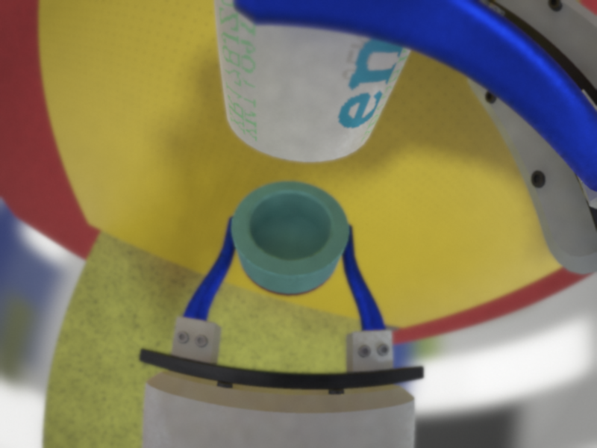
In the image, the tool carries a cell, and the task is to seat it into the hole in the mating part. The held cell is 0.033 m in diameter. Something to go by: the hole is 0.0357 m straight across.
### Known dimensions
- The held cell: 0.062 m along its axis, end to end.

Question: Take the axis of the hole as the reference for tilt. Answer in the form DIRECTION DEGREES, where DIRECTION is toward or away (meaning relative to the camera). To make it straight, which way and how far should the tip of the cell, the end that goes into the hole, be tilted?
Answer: toward 13
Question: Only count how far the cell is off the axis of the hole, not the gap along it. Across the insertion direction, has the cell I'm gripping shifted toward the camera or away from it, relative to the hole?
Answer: It has shifted toward the camera.
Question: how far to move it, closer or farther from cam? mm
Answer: farther, 11.8 mm
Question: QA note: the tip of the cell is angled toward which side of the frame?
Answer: Left
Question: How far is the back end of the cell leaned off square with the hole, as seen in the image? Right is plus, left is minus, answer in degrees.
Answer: 3°
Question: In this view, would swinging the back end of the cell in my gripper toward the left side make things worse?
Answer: No
